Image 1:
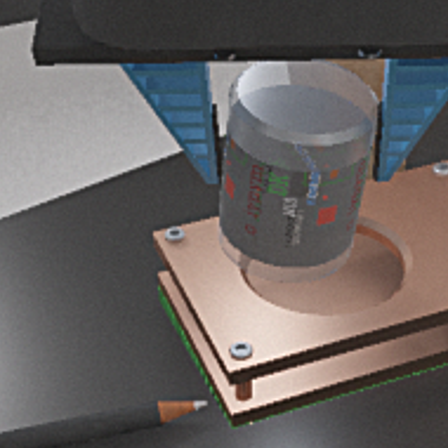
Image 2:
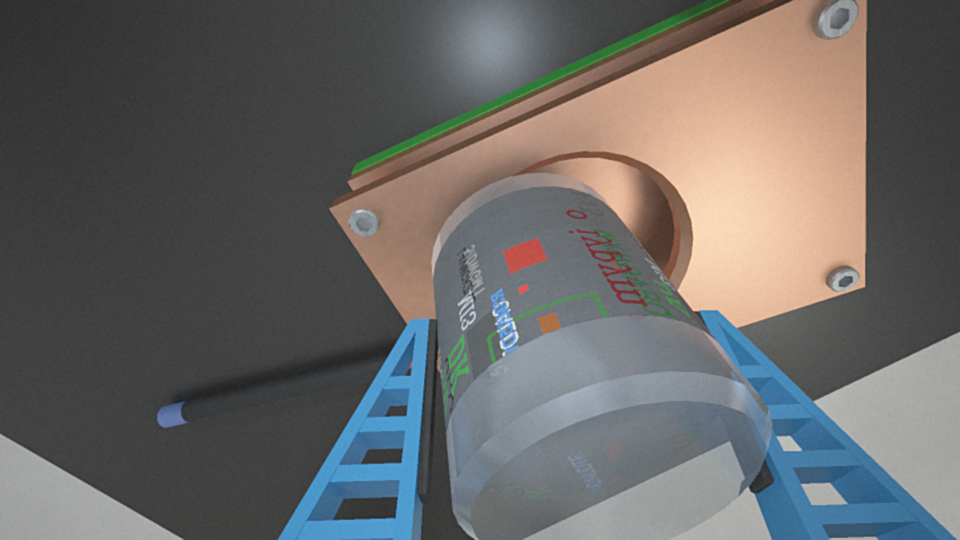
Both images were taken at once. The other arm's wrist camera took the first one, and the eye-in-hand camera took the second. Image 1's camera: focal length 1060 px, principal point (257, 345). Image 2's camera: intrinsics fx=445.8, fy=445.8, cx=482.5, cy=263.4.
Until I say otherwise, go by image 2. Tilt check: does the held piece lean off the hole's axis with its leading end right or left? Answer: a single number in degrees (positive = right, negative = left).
-5
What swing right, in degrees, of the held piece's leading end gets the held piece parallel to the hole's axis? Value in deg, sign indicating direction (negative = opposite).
+5
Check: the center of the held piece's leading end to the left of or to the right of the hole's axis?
left
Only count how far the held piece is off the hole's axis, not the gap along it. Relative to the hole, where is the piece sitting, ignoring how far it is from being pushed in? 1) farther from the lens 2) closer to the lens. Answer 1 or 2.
2
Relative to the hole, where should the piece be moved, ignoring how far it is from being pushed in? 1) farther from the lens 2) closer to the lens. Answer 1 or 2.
1
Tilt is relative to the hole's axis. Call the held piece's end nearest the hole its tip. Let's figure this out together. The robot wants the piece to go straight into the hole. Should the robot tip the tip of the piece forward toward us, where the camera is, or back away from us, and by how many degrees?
Back away from us, 7 degrees.
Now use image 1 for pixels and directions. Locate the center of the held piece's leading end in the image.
(284, 241)
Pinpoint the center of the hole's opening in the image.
(325, 260)
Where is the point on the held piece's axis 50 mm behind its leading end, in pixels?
(304, 99)
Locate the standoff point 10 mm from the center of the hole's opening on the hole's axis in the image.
(325, 232)
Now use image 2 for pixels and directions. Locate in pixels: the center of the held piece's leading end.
(525, 256)
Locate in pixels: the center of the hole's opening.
(576, 263)
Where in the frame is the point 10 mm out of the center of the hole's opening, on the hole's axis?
(586, 288)
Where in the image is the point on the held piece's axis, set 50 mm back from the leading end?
(613, 483)
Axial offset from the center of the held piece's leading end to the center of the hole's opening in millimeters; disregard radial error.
3.7 mm
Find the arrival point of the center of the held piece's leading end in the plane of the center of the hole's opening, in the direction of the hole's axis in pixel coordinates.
(523, 248)
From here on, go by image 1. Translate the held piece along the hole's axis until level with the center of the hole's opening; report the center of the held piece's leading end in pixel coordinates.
(284, 251)
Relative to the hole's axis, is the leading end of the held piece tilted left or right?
left
